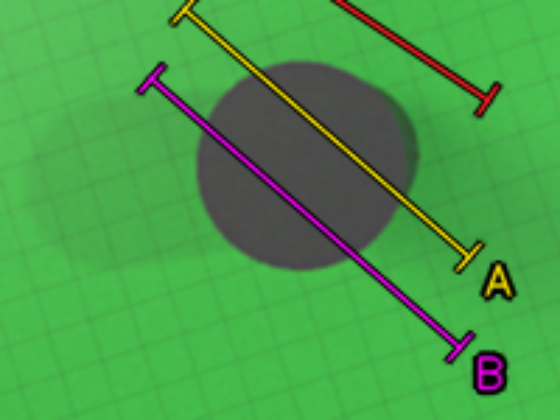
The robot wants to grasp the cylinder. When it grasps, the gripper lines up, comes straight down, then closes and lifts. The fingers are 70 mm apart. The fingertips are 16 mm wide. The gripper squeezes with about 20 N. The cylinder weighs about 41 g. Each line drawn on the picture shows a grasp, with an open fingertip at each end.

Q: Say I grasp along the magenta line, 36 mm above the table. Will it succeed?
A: Yes
